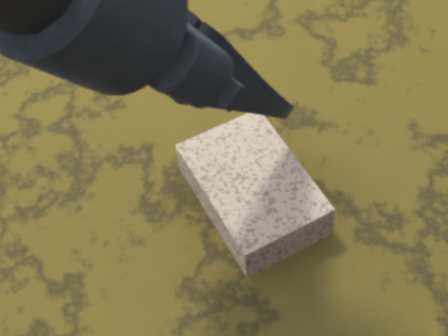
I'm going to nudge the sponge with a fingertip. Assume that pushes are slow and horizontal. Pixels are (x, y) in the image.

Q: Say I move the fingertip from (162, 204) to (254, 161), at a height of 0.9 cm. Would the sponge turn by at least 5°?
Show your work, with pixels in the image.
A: In the image, it goes mostly right.
The center of mass is at (253, 188).
The push's line passes above the center of mass.
Pushing right, above the center of mass, turns it clockwise.
Answer: Yes
